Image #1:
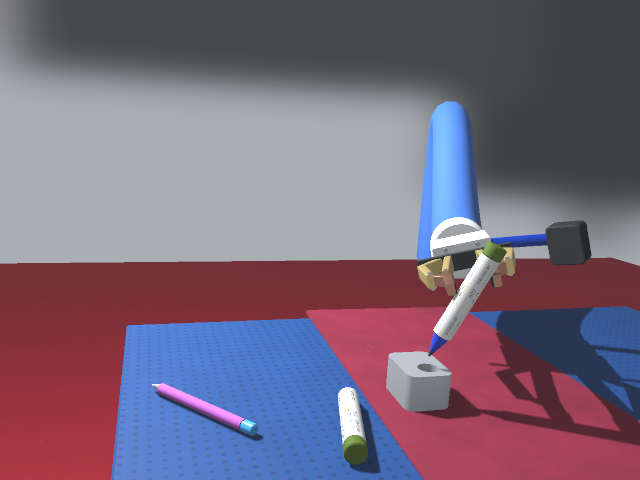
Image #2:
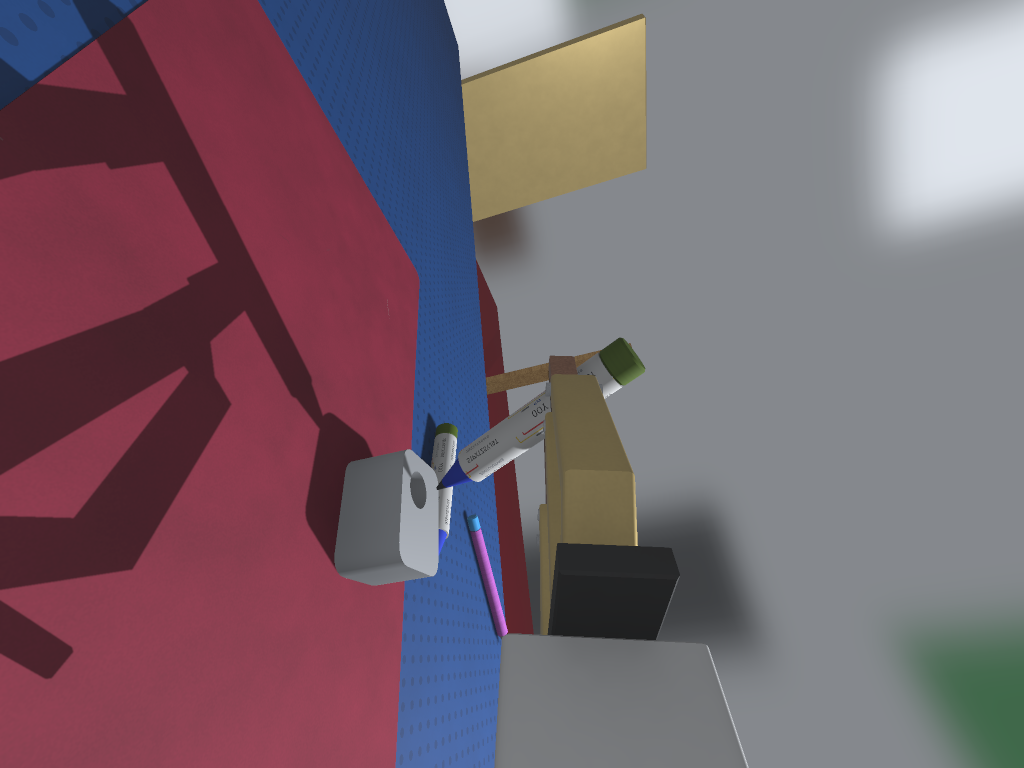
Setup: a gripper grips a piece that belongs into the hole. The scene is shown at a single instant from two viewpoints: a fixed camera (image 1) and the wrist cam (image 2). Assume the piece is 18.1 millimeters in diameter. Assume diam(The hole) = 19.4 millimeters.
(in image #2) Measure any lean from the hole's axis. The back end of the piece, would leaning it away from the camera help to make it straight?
Yes
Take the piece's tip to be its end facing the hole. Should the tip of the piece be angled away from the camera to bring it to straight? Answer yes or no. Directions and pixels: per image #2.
no
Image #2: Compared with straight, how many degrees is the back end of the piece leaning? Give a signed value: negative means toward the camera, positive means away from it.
-16°
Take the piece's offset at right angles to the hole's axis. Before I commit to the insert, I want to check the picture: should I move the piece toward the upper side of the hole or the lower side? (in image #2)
Move it toward the upper side in the picture.
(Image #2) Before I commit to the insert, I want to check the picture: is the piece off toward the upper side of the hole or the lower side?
It's off toward the lower side in the picture.
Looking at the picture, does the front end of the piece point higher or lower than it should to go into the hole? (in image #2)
lower
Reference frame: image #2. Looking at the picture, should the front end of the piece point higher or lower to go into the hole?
higher
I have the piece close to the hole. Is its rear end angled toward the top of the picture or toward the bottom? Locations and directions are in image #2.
Top
